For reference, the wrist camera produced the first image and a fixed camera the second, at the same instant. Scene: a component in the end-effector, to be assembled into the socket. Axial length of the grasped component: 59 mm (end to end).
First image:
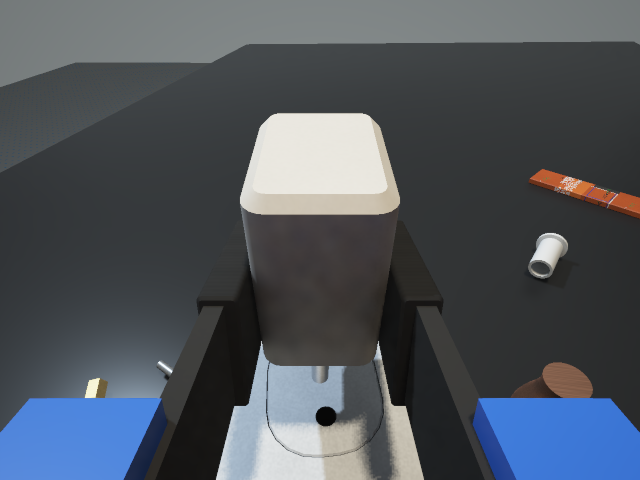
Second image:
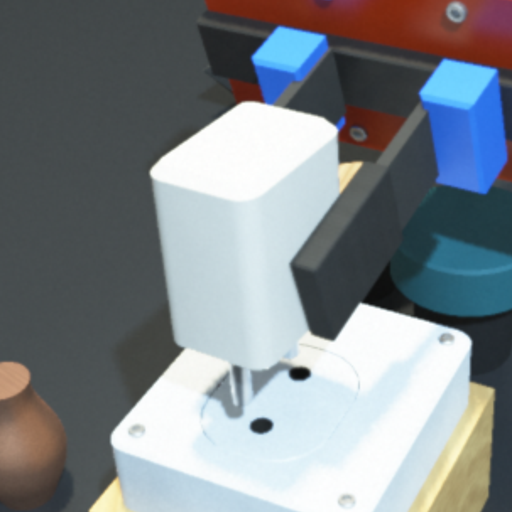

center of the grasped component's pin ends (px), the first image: (319, 345)
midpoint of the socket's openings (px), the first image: (322, 384)
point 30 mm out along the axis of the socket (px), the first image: (316, 310)
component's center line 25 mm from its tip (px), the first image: (319, 281)
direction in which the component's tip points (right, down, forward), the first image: [0.00, 0.77, 0.64]
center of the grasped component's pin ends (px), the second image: (267, 377)
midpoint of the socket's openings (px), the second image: (281, 399)
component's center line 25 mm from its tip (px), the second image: (258, 284)
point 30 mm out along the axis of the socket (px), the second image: (273, 297)
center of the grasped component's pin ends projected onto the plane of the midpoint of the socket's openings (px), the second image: (270, 412)
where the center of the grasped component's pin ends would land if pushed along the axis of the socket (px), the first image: (321, 368)
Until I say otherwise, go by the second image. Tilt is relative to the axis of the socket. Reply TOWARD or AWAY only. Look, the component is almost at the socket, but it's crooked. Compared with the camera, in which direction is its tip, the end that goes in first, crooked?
TOWARD
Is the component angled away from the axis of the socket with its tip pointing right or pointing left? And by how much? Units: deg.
0.5° right
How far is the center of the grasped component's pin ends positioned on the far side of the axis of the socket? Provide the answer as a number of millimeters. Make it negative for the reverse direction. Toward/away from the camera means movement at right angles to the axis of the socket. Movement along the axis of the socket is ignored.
-4
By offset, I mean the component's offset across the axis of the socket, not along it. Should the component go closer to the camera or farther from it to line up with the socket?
Farther
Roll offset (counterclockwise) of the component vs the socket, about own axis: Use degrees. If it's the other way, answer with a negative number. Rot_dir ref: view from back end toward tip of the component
-4.9
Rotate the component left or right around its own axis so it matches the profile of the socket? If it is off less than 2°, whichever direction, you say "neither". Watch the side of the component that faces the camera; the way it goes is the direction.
right
